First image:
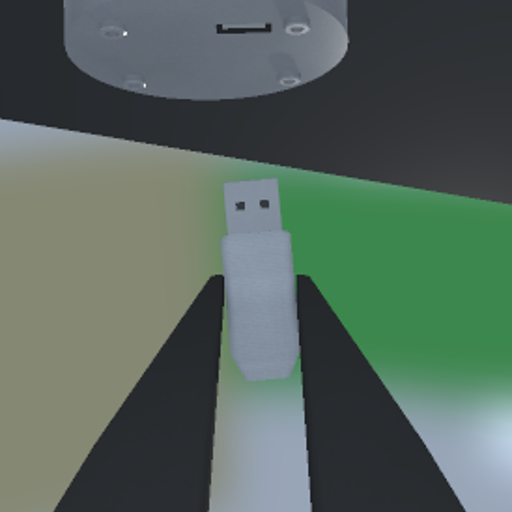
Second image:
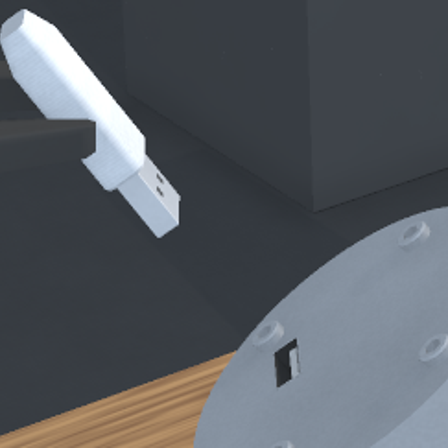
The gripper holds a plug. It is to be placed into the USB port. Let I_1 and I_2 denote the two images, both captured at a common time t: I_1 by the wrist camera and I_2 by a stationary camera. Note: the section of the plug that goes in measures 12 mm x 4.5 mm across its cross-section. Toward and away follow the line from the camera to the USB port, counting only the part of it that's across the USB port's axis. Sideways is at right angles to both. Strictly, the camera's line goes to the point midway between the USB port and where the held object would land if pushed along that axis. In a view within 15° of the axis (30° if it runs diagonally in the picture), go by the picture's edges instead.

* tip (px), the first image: (250, 182)
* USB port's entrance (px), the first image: (244, 28)
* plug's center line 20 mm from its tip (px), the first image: (258, 271)
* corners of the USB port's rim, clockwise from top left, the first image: (215, 24), (272, 23), (271, 32), (216, 33)
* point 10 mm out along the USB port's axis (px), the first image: (245, 71)
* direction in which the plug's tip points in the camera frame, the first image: [-0.09, -0.99, 0.09]
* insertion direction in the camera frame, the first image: [-0.04, -0.99, 0.09]
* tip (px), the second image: (169, 217)
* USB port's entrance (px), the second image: (287, 362)
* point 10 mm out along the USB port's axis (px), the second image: (253, 322)
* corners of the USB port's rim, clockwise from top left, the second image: (273, 353), (296, 337), (300, 373), (277, 389)
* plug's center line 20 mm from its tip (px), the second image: (98, 130)
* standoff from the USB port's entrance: 35 mm
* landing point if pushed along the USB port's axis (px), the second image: (290, 360)
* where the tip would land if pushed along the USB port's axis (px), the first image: (244, 29)

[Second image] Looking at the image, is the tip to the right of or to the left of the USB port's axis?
right

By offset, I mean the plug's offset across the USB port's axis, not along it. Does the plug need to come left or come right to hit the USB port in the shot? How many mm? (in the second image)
Left, 1 mm

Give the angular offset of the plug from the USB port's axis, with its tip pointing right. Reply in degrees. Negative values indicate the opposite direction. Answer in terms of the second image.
-1

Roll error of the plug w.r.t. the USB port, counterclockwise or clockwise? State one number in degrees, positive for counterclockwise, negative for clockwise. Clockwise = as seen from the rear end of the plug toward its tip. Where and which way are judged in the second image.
1

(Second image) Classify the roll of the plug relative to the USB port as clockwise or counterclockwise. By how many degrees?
1 degree counterclockwise

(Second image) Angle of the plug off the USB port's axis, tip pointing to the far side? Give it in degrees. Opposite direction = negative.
-3

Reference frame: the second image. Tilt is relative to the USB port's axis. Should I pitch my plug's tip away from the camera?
Yes.

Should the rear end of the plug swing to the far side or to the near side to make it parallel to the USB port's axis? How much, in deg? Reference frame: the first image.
0 degrees
